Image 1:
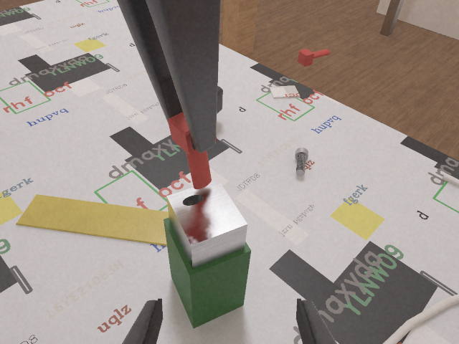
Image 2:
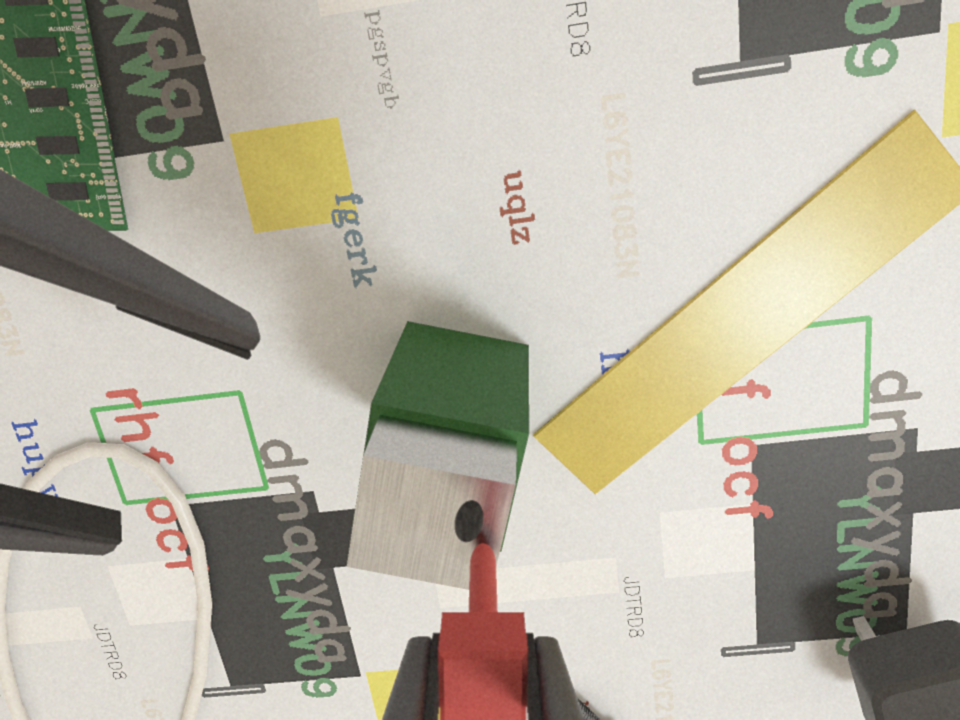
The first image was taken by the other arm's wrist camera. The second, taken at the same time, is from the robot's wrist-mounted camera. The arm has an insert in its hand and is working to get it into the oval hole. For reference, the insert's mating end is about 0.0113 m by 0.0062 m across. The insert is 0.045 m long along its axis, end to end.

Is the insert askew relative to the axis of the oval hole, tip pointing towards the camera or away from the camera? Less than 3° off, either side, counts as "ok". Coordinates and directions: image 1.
ok

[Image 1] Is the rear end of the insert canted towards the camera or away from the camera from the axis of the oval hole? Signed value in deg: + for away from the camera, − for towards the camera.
-0.8

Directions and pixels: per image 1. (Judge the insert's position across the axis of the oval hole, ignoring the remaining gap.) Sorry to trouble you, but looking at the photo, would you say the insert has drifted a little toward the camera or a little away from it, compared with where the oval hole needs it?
away

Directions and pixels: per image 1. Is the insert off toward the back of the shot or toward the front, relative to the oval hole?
Toward the back

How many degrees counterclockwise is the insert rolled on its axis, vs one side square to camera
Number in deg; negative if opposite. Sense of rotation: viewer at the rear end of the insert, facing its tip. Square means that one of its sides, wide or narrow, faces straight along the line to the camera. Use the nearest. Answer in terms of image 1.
26.6

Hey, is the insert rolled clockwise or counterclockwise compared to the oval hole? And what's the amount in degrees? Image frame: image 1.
Counterclockwise, 10.8°

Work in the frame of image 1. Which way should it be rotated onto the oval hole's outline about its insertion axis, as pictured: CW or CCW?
CW

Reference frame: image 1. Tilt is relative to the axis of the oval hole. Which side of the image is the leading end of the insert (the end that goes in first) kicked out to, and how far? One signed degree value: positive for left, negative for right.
-6.7°

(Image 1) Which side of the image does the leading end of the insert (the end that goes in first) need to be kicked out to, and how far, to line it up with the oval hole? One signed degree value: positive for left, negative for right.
6.7°
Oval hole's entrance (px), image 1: [192, 200]
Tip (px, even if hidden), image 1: [202, 184]
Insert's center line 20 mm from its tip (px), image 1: [197, 157]
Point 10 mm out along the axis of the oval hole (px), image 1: [192, 187]
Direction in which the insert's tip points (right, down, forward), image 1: [0.08, 0.70, 0.71]
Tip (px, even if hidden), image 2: [483, 564]
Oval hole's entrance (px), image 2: [468, 521]
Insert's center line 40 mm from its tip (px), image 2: [483, 674]
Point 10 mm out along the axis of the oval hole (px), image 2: [465, 546]
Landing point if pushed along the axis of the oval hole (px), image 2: [483, 553]
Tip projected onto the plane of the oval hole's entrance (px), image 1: [202, 189]

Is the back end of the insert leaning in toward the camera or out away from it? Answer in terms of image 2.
toward

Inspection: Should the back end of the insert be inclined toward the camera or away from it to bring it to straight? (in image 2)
The back end should be inclined 6.4° away from the camera.
